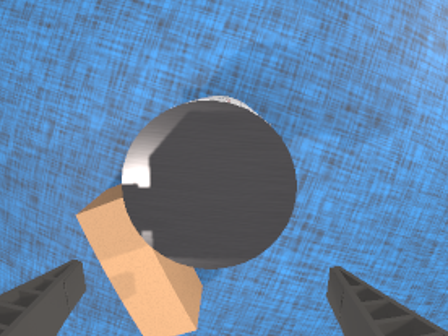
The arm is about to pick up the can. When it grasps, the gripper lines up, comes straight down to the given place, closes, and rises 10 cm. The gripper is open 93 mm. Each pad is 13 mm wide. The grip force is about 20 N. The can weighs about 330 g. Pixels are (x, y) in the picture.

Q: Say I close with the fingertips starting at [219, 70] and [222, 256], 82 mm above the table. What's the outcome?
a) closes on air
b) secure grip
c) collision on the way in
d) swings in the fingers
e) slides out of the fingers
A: b
